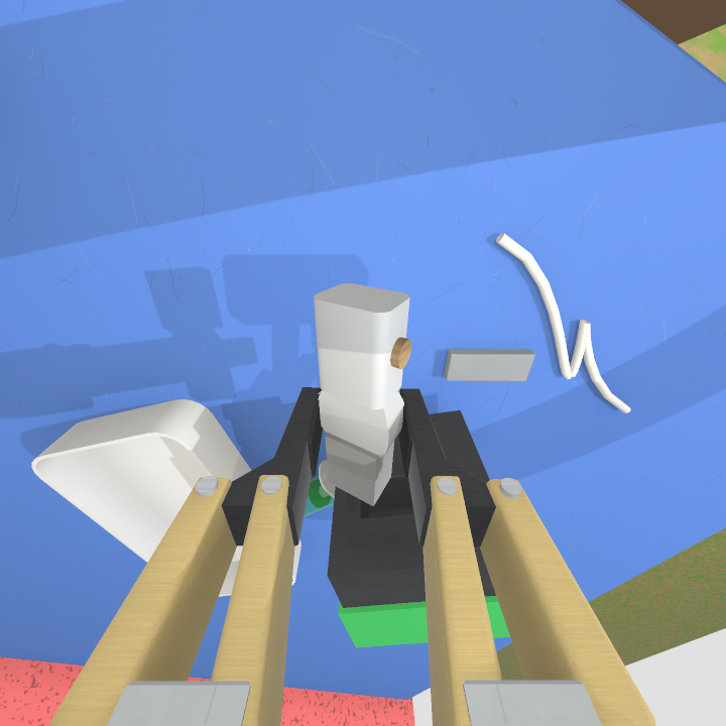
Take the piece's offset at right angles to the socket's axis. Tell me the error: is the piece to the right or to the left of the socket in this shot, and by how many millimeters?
To the left, 9.4 millimeters
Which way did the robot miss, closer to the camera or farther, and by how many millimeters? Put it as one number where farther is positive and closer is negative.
+5.6 mm
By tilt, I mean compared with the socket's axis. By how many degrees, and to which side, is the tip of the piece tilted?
10.6° to the left
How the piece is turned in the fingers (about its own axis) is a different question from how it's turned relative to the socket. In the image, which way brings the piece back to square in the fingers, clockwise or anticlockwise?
anticlockwise
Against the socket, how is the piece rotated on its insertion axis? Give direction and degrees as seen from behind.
Clockwise 30.1°
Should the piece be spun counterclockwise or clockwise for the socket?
Counterclockwise
